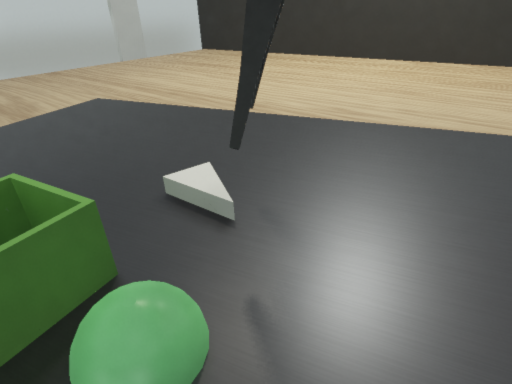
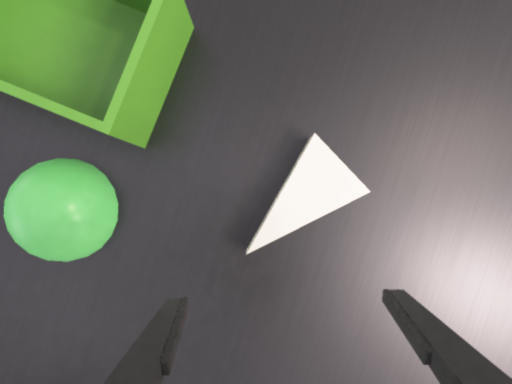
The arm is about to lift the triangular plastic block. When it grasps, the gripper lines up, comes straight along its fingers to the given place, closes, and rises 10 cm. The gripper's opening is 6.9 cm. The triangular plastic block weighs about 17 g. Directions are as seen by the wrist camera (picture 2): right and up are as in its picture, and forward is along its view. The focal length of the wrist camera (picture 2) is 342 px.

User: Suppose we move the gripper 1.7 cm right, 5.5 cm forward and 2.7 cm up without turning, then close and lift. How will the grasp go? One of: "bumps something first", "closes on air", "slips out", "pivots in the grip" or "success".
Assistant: success

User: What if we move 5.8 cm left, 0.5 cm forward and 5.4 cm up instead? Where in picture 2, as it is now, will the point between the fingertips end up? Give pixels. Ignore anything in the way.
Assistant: (128, 148)

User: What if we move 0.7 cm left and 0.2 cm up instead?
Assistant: (264, 293)

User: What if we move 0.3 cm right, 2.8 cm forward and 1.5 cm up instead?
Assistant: (286, 243)
